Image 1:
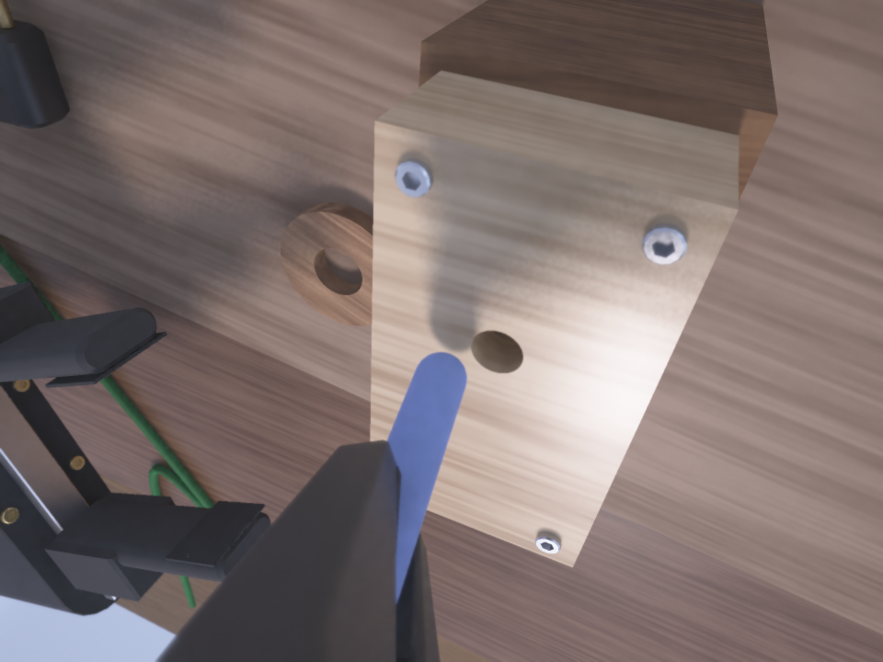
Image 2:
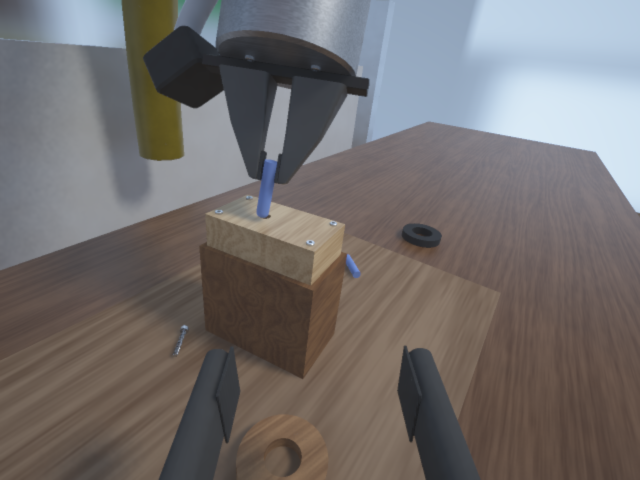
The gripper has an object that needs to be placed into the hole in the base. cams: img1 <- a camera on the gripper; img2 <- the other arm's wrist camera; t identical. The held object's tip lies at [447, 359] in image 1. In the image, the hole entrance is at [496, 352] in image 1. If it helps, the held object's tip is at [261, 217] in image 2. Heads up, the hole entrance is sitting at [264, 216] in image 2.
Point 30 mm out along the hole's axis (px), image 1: [410, 532]
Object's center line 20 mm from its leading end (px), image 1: [403, 480]
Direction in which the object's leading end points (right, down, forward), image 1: [0.27, -0.68, 0.68]
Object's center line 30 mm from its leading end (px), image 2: [270, 167]
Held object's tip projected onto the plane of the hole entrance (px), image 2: [261, 220]
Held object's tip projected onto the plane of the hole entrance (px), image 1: [452, 350]
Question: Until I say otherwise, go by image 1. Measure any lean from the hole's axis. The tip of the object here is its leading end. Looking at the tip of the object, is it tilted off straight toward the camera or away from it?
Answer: Toward
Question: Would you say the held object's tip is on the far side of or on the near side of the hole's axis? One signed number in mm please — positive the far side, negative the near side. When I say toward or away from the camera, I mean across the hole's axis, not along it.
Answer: +3.6
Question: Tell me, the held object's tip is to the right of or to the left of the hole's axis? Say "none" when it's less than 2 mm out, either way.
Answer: Left
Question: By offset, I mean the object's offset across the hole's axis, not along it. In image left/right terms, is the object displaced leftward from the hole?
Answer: Yes
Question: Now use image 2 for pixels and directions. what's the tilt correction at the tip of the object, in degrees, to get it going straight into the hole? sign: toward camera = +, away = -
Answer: -2°
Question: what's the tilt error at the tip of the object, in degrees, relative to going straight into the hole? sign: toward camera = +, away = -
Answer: +2°
